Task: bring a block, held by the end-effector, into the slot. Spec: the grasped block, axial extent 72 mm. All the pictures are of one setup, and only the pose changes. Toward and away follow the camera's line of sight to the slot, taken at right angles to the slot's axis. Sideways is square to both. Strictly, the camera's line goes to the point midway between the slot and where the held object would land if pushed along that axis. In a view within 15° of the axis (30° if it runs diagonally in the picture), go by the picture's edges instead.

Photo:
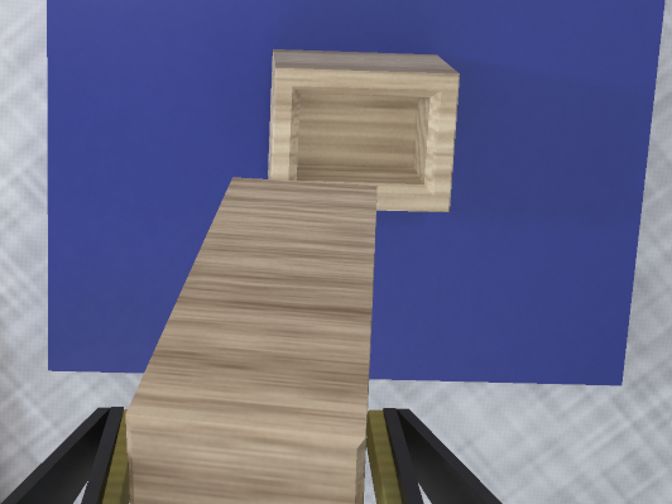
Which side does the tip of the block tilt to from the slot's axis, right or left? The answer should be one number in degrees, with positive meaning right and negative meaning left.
10
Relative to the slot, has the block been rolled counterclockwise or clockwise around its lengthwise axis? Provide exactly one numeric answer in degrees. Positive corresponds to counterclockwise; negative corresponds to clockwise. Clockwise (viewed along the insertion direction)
2
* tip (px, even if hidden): (304, 224)
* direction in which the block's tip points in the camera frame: [0.14, -0.25, 0.96]

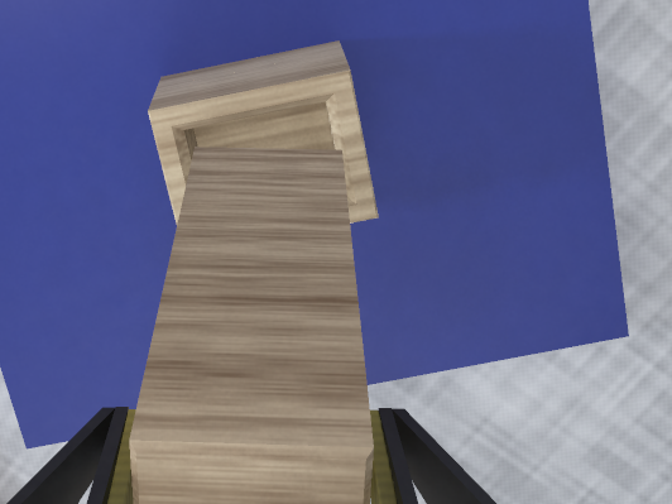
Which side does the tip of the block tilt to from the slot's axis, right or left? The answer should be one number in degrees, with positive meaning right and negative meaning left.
2
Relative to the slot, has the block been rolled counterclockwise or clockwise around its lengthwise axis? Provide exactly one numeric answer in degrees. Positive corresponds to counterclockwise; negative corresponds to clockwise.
-12
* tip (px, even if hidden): (267, 189)
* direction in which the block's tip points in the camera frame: [0.03, -0.37, 0.93]

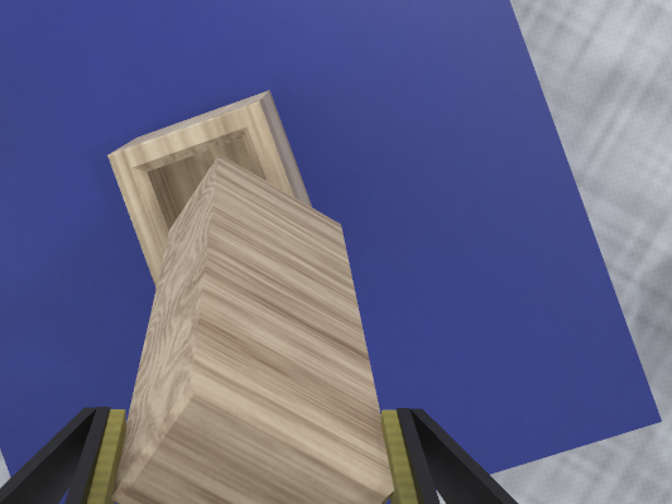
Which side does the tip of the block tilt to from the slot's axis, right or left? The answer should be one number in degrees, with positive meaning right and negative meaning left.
-10
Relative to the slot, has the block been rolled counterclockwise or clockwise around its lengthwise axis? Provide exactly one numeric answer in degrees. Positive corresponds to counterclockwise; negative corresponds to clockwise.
37
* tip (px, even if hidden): (255, 225)
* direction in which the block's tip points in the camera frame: [-0.01, -0.24, 0.97]

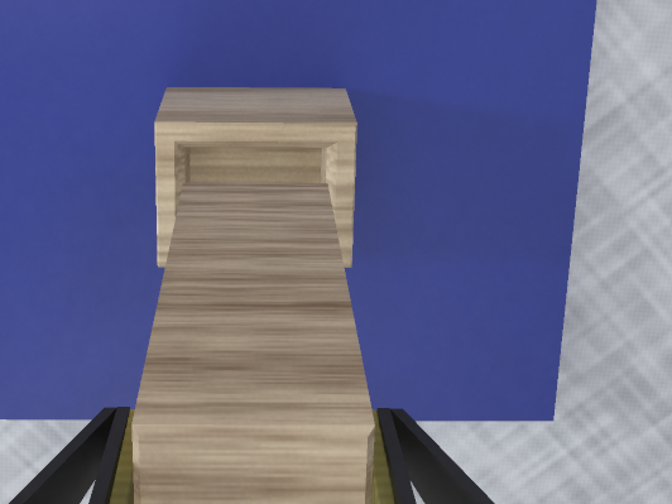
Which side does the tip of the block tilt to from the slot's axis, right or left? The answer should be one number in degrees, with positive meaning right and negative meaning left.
0
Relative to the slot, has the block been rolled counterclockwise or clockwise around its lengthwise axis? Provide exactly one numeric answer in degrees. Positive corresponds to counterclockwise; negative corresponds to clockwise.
0
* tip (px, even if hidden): (255, 225)
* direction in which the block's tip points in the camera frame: [-0.01, -0.24, 0.97]

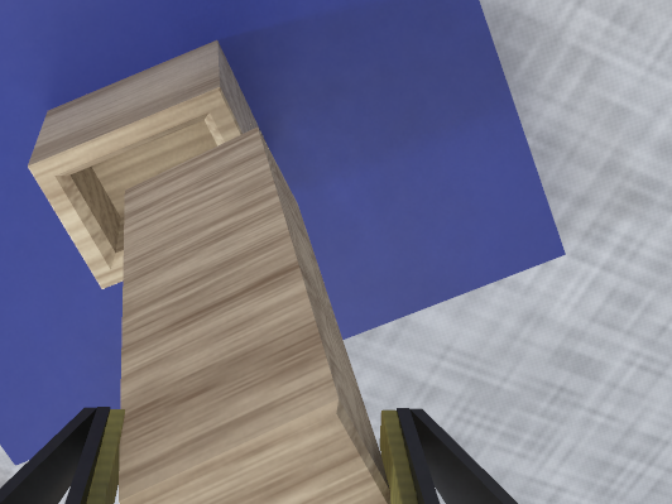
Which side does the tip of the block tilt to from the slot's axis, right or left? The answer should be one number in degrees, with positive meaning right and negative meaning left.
-4
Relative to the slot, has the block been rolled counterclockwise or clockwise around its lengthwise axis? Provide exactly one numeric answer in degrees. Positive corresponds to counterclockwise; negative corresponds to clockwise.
2
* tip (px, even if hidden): (212, 194)
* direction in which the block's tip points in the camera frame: [-0.14, -0.35, 0.93]
